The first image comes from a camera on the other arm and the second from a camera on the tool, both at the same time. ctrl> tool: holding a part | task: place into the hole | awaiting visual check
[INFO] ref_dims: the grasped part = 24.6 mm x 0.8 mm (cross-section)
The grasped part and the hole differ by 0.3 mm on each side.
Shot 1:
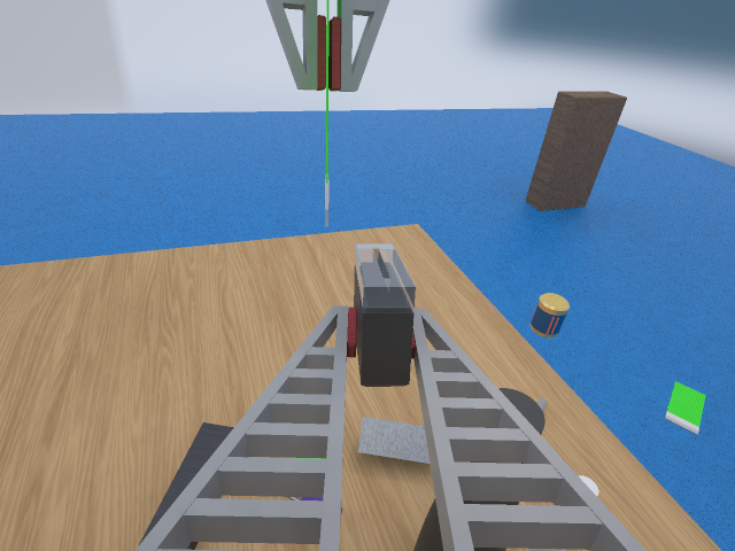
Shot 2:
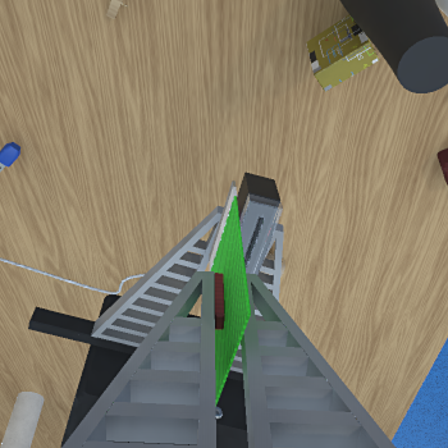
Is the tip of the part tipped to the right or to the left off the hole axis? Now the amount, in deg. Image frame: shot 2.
0°

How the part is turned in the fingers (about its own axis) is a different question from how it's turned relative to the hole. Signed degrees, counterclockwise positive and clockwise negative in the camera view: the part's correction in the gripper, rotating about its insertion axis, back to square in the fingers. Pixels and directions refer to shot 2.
12°

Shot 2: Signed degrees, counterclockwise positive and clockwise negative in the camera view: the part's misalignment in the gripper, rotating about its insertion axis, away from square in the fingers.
-12°

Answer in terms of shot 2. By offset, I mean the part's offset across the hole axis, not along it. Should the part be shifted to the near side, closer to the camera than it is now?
No
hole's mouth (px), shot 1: [380, 261]
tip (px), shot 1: [326, 217]
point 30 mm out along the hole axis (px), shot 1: [385, 128]
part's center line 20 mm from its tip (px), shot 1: [327, 136]
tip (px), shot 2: [221, 219]
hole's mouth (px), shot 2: [249, 252]
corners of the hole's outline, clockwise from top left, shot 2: [259, 217], [264, 218], [239, 285], [235, 284]
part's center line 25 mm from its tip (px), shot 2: [224, 267]
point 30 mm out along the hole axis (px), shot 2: [257, 313]
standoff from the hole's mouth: 8.0 mm
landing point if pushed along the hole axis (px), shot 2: [221, 206]
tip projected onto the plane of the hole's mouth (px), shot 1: [326, 247]

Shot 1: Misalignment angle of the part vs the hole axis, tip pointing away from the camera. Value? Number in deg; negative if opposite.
0

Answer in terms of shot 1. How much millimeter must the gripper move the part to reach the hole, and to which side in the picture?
13.5 mm to the right

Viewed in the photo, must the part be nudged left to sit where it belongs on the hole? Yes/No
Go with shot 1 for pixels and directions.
No
